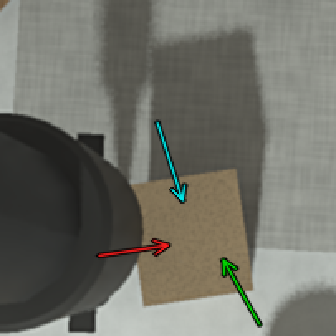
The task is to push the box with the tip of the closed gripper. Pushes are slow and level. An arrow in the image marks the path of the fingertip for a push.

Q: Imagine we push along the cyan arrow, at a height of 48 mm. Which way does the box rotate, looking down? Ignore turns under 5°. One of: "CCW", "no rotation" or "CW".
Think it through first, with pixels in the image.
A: The push goes from (157, 122) to (182, 200).
In the image, it goes mostly down.
The center of mass is at (195, 239).
The push's line passes through the center of mass.
Pushing down, through the center of mass, slides it with almost no turn.
Answer: no rotation
